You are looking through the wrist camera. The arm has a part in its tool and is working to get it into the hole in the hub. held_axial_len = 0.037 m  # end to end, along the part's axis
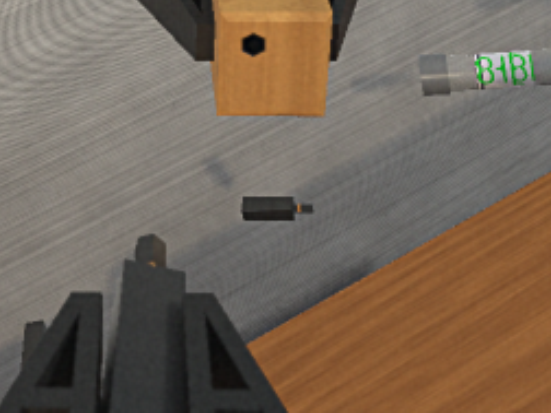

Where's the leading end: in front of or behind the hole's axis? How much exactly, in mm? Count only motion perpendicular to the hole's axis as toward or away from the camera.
1 mm behind
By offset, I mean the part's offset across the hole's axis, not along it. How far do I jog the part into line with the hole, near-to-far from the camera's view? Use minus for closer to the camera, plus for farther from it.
-1 mm
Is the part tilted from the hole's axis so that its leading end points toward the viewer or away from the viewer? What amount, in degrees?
5° away
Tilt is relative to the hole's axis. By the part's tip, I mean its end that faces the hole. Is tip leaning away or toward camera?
away
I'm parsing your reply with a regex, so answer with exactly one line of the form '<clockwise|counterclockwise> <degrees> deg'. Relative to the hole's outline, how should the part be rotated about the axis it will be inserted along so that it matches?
counterclockwise 12 deg
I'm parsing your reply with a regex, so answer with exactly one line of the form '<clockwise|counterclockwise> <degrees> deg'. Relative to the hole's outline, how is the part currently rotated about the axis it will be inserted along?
clockwise 12 deg
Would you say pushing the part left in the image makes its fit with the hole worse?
Yes
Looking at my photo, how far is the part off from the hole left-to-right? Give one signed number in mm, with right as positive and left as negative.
-20 mm
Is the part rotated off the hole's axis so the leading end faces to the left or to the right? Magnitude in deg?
2° right
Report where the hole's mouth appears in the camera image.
(253,45)
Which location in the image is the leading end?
(150,245)
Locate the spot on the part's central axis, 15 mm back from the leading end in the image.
(146,321)
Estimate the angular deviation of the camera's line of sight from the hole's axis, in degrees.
31
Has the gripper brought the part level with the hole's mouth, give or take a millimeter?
no
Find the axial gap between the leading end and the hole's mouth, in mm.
49
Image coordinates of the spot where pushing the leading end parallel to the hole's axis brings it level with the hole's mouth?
(149,61)
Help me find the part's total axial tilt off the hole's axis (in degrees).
5
